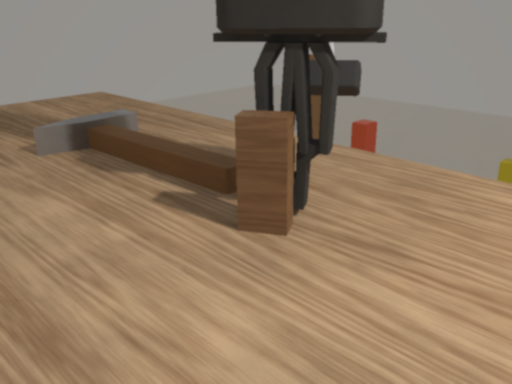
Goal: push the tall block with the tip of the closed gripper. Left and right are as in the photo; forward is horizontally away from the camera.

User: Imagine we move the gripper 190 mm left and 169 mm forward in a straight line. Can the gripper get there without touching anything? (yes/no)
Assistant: no
